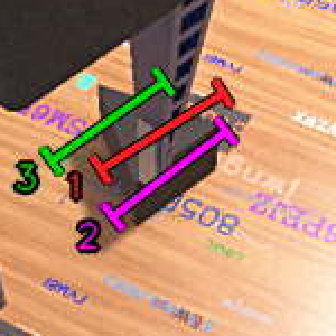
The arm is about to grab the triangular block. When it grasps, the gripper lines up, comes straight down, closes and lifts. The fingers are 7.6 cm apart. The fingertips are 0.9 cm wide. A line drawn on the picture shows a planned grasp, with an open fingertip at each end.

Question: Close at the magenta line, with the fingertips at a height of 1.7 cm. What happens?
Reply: It's held firmly, and lifts cleanly.
